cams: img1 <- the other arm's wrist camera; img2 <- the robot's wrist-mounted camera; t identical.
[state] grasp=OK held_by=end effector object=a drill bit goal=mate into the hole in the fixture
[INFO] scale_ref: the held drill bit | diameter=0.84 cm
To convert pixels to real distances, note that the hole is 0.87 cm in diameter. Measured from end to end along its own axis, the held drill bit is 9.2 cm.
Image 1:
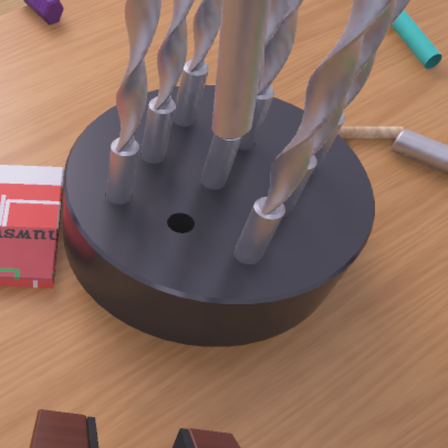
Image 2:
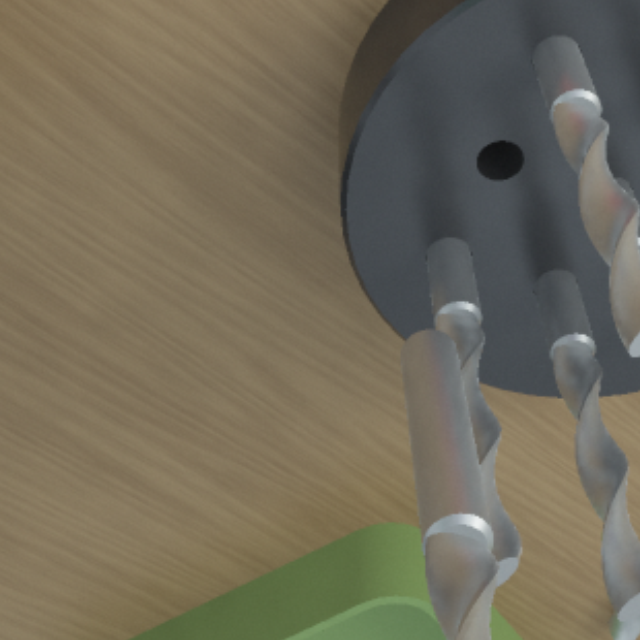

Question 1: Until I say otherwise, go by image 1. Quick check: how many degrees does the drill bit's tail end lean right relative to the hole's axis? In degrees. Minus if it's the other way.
-11
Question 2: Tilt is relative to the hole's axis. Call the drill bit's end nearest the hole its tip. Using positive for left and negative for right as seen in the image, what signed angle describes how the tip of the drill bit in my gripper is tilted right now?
-11°
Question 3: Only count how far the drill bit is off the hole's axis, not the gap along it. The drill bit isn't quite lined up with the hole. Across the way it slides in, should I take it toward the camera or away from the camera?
away
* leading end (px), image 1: (231,129)
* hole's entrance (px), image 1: (180,222)
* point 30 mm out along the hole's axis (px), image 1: (205,136)
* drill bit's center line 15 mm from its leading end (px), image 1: (239,58)
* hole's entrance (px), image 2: (500,160)
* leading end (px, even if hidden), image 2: (428,351)
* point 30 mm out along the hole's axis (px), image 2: (525,268)
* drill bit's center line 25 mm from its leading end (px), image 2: (444,458)
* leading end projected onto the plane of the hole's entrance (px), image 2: (408,179)
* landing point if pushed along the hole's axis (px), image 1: (186,264)
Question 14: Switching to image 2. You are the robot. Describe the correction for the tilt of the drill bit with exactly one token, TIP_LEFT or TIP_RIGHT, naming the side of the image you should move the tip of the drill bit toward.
TIP_RIGHT
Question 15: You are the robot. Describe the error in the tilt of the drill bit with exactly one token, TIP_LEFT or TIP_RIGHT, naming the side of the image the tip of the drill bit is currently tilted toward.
TIP_LEFT
